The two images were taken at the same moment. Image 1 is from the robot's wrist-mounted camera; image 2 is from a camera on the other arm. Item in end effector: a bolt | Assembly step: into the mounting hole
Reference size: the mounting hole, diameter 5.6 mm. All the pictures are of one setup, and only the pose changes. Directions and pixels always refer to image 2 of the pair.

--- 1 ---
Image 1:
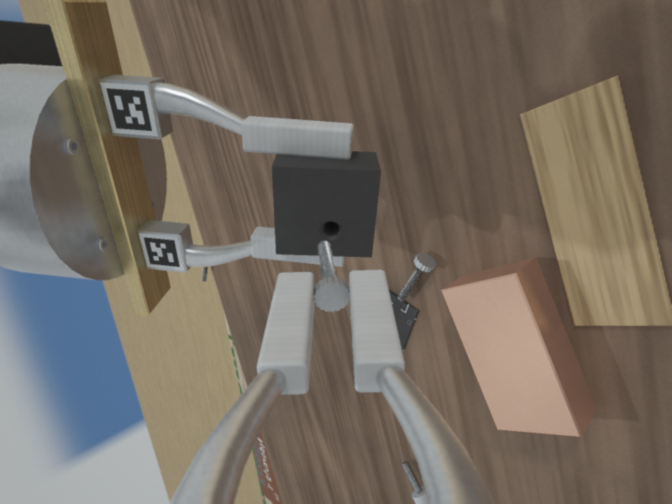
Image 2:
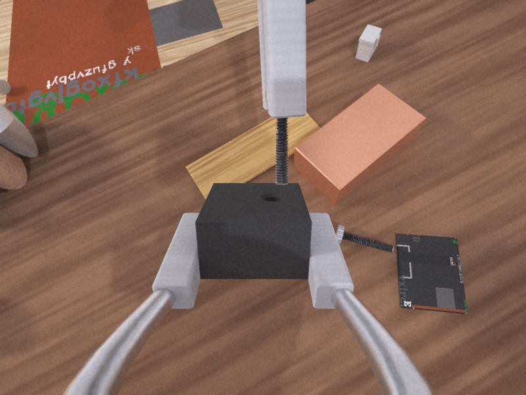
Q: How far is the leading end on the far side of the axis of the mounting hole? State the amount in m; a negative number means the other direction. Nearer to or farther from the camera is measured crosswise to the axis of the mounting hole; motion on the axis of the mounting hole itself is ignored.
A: -0.002
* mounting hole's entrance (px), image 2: [272, 197]
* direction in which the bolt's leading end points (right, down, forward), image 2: [0.01, 0.96, 0.28]

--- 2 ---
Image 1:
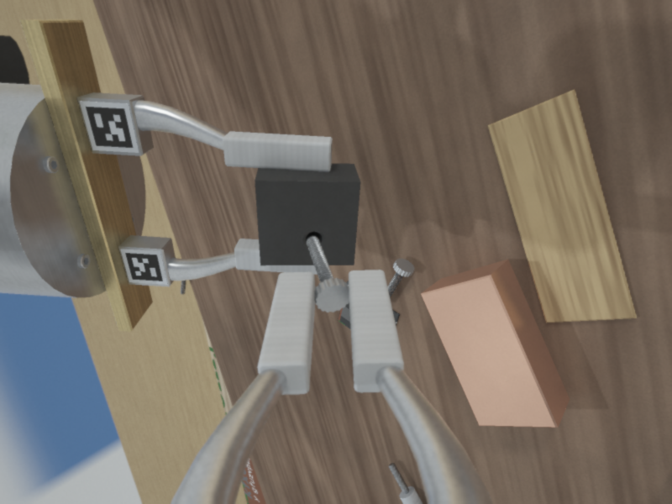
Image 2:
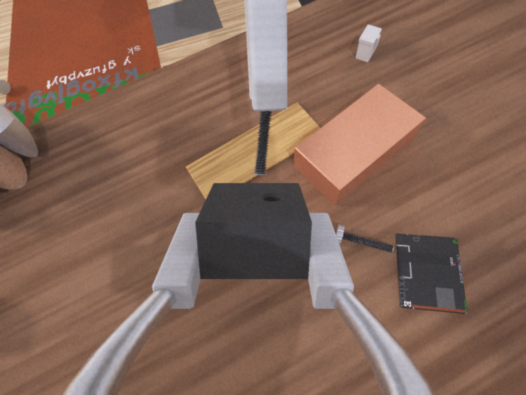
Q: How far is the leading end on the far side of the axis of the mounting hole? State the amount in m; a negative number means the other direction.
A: -0.001
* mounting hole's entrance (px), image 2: [272, 197]
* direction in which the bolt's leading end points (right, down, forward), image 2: [-0.10, 0.98, 0.20]
